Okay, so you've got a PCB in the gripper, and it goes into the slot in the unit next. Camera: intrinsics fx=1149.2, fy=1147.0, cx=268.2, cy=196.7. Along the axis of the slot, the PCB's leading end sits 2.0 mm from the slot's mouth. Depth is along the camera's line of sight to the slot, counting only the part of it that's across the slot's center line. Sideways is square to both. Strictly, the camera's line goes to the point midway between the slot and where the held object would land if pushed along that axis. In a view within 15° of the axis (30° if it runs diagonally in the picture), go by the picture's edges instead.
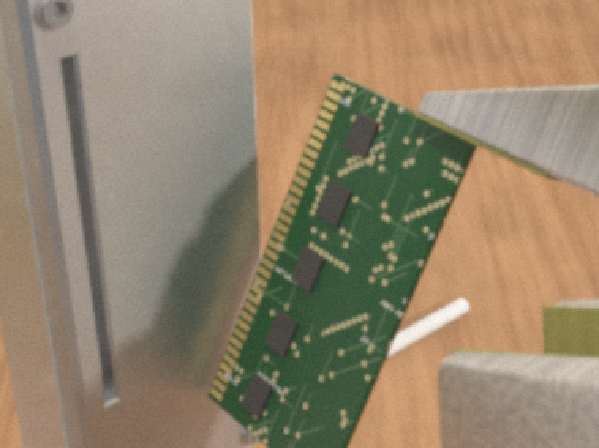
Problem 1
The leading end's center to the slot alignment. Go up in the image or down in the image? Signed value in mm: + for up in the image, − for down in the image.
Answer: -20.7
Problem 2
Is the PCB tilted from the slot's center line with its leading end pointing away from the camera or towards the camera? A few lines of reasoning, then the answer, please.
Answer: Leading end at [270, 240]
30 mm back along its center line: [374, 311]
If it were straight, that would be at [372, 308]
The difference has a component of 3.7 px away from the camera
At about 3.24 px/mm, that's 3.7 / 3.24 = 1.1 mm
Its tail end leans asin(1.1 / 30) = 2° that way, so its leading end points towards the camera
Answer: towards
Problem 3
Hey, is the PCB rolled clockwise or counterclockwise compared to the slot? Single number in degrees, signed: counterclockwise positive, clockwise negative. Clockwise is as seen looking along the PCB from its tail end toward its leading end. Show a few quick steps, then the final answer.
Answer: Across its leading end, its midline runs from [212, 389] to [333, 80]
Matched to the slot, that would run from [271, 371] to [269, 86]
So it's rolled about 28° clockwise
Answer: -28
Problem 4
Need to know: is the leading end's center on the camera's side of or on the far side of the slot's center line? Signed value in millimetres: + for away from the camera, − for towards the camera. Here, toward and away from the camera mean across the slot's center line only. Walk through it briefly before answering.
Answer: Leading end at [270, 240], slot at [92, 245]
Gap along the axis ≈ 2.0 mm
Pushed straight in, it lands at [264, 236]
Its miss has a component of 132.0 px away from the camera
Scale that way ≈ 3.76 px/mm
Offset = 132.0 / 3.76 = 35.1 mm
Answer: 35.1
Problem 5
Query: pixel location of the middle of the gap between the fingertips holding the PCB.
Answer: [362, 298]
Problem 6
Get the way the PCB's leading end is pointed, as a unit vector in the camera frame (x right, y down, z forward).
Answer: [-0.63, -0.41, 0.66]
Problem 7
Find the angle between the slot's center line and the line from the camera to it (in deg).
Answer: 41°
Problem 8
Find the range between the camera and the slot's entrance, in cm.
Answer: 20.7 cm
